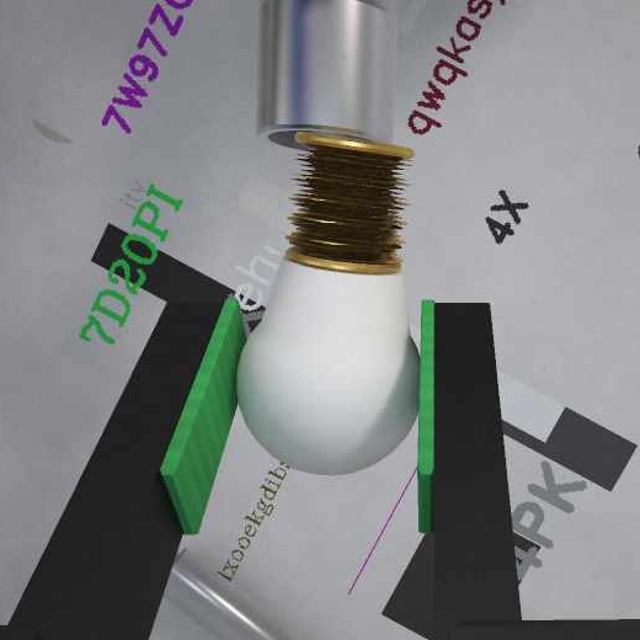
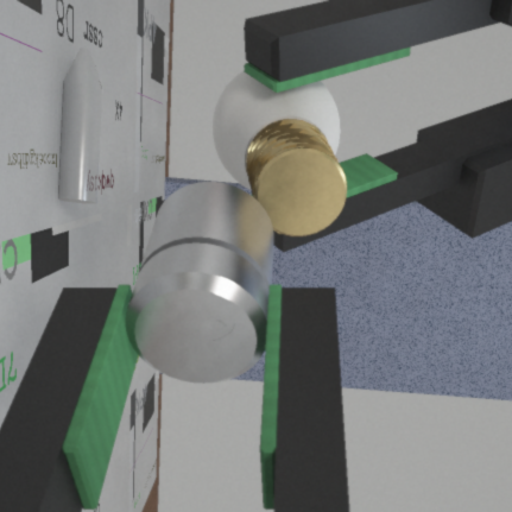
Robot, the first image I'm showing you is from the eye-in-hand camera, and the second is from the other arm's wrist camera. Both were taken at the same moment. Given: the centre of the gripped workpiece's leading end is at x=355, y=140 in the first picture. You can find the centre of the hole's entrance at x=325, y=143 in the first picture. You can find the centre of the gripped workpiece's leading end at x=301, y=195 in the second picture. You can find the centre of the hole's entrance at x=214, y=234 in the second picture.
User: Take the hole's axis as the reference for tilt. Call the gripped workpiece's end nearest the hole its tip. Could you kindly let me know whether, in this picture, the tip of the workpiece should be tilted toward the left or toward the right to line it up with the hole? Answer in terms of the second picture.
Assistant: The tip should be tilted toward the left.
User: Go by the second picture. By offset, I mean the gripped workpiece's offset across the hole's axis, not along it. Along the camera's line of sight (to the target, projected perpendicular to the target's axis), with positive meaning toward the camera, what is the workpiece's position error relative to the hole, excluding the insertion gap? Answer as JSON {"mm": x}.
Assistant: {"mm": 7.0}
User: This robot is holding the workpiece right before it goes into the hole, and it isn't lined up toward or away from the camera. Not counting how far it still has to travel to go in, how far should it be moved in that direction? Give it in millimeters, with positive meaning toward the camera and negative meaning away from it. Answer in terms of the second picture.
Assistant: -7.0 mm
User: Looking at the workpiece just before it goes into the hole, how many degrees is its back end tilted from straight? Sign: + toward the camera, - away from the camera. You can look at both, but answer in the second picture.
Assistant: -6°
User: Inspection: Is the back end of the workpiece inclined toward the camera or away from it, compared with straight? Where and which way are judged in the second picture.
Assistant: The back end is inclined 6° away from the camera.
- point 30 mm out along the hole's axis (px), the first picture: x=317, y=372
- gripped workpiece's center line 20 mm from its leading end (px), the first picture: x=338, y=314
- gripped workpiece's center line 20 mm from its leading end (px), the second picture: x=283, y=147
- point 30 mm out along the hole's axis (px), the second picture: x=230, y=147
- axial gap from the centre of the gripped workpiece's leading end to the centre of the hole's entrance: 1.9 mm
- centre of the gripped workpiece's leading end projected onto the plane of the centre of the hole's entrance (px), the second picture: x=301, y=201
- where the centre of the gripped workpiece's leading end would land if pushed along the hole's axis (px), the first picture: x=356, y=123
